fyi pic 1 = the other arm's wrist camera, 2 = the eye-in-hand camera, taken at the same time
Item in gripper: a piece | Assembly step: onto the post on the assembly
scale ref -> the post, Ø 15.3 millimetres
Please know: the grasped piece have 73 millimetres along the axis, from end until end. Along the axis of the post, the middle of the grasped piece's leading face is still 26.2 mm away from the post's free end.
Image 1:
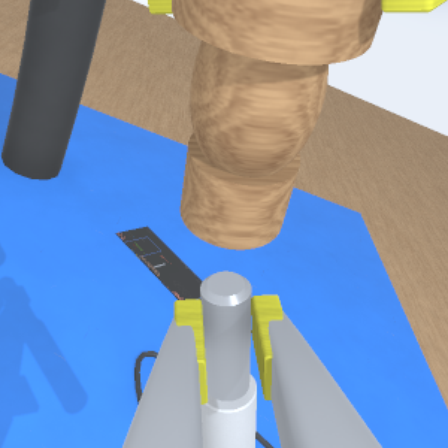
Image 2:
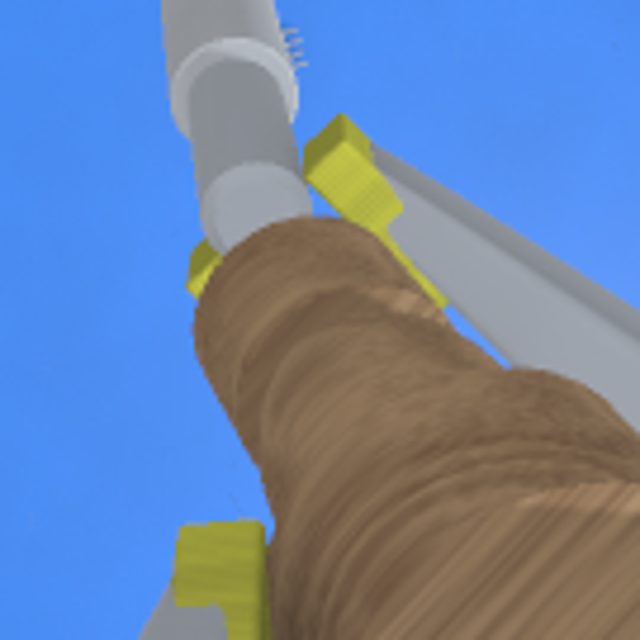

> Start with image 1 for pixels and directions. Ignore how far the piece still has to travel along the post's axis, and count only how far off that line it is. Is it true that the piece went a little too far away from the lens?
No
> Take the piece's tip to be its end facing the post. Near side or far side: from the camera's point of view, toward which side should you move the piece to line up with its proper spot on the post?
Far side
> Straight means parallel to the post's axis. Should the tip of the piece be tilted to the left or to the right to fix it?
The tip should be tilted to the right.
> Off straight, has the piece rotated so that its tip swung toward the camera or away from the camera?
Away from the camera
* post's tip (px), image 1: (225, 283)
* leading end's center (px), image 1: (231, 214)
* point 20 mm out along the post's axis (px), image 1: (225, 227)
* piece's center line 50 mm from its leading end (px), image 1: (269, 28)
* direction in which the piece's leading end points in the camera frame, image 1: [-0.11, 0.74, 0.66]
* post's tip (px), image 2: (258, 220)
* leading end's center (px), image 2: (300, 316)
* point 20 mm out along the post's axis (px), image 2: (270, 286)
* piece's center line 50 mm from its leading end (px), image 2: (455, 540)
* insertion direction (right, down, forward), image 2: [-0.17, -0.42, 0.89]
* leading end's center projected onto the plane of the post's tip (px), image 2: (281, 227)
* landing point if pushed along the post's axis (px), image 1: (231, 289)
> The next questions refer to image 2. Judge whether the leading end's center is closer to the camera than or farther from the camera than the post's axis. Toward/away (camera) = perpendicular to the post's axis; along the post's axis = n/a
farther
